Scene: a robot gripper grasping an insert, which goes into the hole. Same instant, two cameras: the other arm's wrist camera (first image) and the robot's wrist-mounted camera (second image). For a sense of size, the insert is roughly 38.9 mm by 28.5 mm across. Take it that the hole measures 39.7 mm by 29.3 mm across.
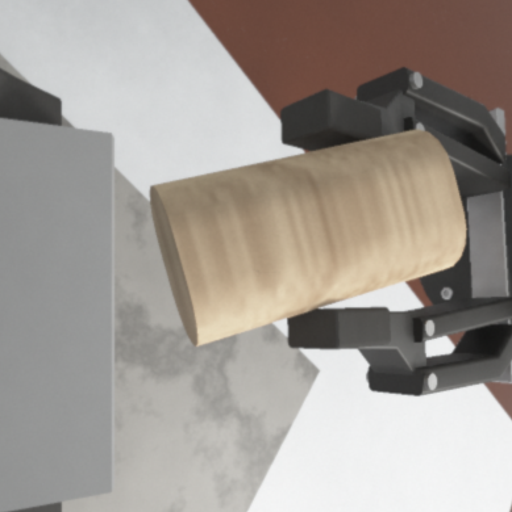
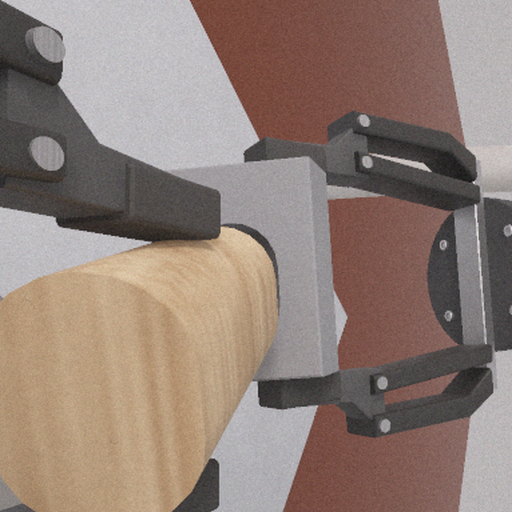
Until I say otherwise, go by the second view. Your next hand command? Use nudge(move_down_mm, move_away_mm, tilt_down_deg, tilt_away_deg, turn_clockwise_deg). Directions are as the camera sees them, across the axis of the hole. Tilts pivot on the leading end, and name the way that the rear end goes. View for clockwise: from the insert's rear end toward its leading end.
nudge(-3.3, 5.9, -13, 13, -4)
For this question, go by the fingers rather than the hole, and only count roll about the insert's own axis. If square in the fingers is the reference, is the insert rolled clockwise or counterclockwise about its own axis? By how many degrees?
1 degree counterclockwise
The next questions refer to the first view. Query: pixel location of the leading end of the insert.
(172, 266)
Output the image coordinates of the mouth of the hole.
(89, 285)
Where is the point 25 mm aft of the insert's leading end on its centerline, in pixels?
(270, 241)
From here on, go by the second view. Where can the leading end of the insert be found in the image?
(222, 299)
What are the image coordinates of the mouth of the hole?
(231, 288)
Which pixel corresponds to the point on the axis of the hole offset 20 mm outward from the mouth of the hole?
(198, 284)
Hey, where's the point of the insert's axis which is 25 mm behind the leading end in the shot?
(194, 323)
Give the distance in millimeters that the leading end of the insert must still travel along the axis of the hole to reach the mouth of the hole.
17.8 mm
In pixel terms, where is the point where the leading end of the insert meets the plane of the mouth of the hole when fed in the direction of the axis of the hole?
(249, 301)
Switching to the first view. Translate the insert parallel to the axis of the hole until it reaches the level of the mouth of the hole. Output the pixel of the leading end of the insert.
(93, 265)
